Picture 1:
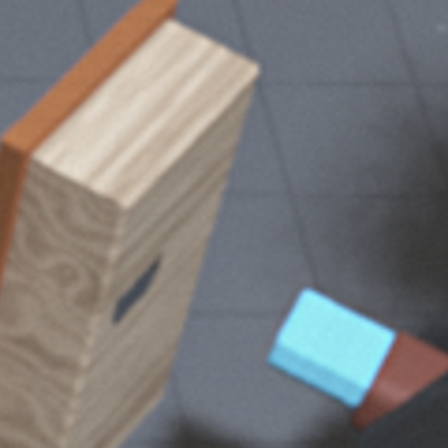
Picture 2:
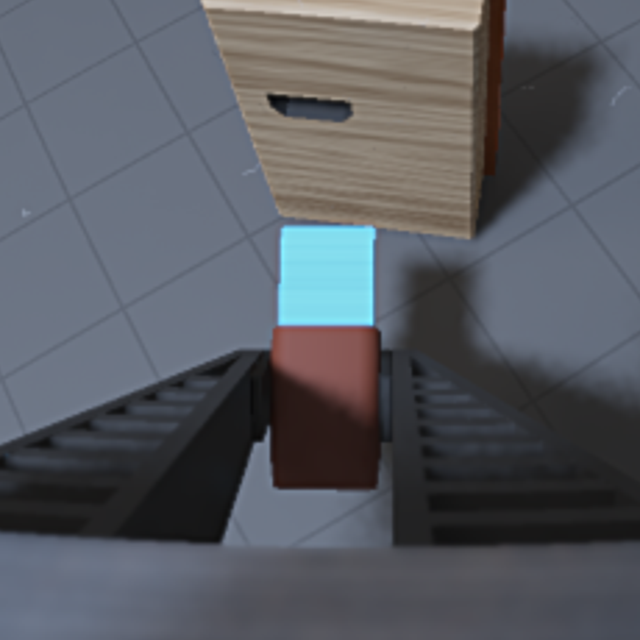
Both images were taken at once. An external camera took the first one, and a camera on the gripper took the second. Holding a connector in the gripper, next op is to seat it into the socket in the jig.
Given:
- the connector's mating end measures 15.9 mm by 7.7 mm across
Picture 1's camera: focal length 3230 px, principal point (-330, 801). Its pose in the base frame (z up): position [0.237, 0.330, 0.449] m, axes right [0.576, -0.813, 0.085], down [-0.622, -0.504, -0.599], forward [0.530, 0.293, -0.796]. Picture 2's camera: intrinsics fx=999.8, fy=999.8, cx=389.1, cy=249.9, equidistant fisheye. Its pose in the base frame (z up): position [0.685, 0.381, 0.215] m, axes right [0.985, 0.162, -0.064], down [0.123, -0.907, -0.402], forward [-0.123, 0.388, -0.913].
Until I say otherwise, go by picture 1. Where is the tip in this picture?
(283, 330)
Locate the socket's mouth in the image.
(135, 292)
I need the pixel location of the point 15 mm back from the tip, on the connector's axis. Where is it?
(359, 370)
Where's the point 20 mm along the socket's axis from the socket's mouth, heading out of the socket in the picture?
(233, 344)
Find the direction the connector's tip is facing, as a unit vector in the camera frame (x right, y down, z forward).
[-0.87, -0.47, 0.10]
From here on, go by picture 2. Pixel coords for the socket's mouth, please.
(310, 108)
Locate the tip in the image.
(329, 233)
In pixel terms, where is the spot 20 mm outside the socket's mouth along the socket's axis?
(289, 201)
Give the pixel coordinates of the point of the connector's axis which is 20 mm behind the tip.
(327, 344)
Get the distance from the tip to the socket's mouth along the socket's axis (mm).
25.4 mm
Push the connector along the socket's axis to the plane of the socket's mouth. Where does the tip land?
(354, 112)
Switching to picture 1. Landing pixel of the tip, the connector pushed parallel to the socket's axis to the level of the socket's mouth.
(159, 265)
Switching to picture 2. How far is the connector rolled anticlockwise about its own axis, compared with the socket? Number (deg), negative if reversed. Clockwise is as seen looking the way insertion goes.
-4
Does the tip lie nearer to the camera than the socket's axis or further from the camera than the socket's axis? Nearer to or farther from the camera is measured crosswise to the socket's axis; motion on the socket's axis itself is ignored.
nearer
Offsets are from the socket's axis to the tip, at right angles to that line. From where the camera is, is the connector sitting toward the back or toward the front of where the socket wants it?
front
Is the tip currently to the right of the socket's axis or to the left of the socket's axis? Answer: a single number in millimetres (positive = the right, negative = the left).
8.2
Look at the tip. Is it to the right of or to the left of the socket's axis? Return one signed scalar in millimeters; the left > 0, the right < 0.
-8.2
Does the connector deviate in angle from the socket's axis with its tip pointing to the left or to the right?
left
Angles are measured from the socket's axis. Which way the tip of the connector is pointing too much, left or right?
It points too much to the left.
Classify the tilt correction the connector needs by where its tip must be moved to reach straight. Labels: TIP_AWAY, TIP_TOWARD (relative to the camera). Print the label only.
TIP_AWAY
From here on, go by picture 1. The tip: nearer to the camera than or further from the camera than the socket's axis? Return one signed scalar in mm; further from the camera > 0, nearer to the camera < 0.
5.9
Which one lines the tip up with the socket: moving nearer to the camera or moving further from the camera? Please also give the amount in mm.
nearer, 5.9 mm
